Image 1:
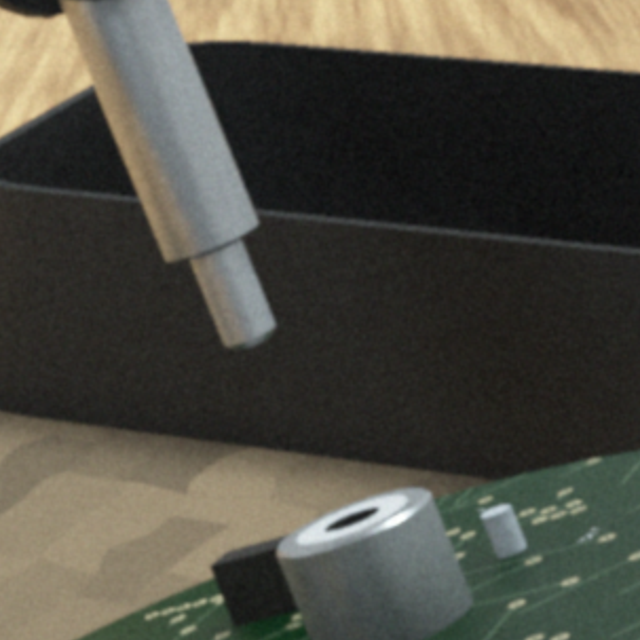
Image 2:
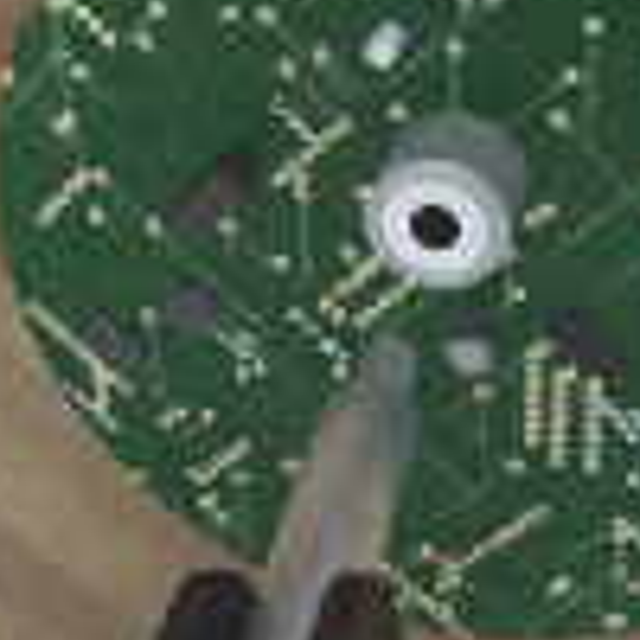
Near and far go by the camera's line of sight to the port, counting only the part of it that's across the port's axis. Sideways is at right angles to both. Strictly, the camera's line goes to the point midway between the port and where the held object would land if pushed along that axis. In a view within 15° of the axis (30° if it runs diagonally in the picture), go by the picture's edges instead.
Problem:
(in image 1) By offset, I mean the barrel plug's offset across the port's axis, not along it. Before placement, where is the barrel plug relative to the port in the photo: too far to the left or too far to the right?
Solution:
It's too far to the left.
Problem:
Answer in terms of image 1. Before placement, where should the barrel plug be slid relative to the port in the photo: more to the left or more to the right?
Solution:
It should be slid more to the right.
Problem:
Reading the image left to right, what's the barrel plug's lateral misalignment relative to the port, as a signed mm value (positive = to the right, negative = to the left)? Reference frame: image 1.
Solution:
-2.6 mm
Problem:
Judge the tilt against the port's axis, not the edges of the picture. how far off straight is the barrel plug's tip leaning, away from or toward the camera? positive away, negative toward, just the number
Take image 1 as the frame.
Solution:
+3°
